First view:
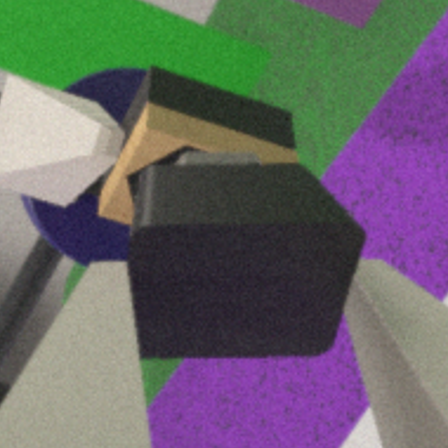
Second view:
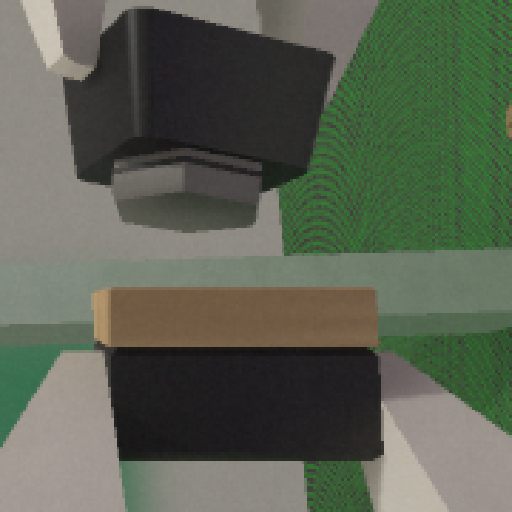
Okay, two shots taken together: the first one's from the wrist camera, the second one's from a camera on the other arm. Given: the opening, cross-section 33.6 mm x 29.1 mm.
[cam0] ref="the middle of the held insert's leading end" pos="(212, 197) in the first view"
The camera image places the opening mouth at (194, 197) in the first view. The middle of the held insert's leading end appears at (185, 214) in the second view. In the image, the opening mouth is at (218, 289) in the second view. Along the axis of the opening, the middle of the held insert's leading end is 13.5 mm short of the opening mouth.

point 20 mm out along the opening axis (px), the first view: (193, 264)
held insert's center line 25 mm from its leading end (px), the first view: (234, 283)
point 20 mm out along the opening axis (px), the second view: (215, 164)
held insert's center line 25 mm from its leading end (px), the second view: (190, 83)
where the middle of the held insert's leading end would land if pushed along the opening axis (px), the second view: (187, 290)
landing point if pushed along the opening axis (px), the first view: (211, 153)
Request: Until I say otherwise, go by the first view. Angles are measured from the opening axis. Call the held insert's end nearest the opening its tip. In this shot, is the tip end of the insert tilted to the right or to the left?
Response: It's tilted to the left.
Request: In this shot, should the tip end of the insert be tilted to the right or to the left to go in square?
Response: It should be tilted to the right.
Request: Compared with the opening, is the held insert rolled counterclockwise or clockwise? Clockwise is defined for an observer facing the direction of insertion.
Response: counterclockwise
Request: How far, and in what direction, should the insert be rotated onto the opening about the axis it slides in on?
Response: 18.5 degrees clockwise
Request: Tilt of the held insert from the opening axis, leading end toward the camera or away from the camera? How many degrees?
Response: away, 6.6°
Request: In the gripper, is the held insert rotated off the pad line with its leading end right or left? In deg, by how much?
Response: 0.0°
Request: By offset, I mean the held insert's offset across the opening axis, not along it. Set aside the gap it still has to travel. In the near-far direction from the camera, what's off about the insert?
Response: It's too near the camera.
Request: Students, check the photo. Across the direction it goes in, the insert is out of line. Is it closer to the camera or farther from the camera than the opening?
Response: Closer
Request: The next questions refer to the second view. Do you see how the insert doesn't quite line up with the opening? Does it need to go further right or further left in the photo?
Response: It needs to go further right.
